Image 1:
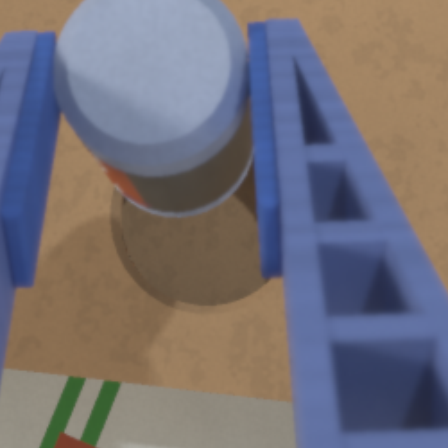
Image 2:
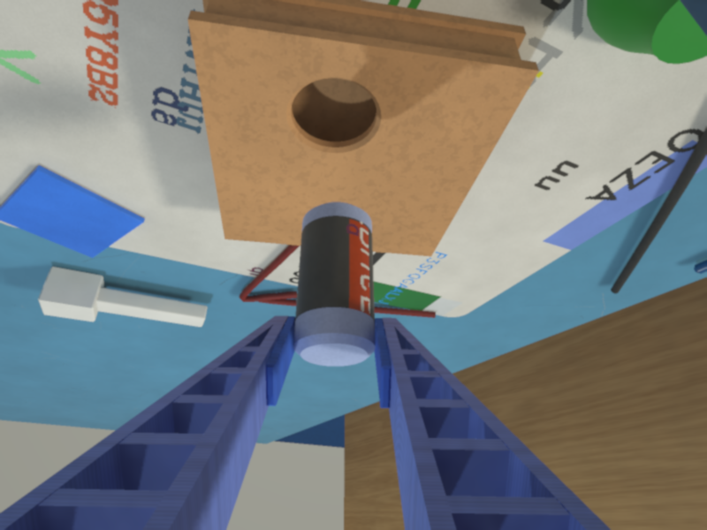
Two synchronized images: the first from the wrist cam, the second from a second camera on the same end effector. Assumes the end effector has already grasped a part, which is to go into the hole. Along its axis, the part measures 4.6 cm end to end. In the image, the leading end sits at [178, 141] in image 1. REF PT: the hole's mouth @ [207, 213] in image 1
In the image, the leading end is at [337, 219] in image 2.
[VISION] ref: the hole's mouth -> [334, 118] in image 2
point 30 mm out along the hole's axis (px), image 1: [197, 185]
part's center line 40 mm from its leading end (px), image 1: [153, 75]
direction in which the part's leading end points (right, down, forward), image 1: [0.07, 0.31, 0.95]
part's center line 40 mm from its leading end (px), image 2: [334, 335]
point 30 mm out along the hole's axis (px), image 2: [332, 180]
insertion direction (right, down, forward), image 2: [0.00, -0.86, 0.51]
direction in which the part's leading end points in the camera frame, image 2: [0.00, -0.86, 0.51]
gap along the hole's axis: 42.6 mm
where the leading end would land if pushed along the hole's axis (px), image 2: [339, 128]
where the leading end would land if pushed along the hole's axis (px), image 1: [195, 188]
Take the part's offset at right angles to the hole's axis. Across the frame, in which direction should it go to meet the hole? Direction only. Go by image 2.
left
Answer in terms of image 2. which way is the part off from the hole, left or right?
right
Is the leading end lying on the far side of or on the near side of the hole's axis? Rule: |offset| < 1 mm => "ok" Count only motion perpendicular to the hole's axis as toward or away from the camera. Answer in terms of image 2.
far side
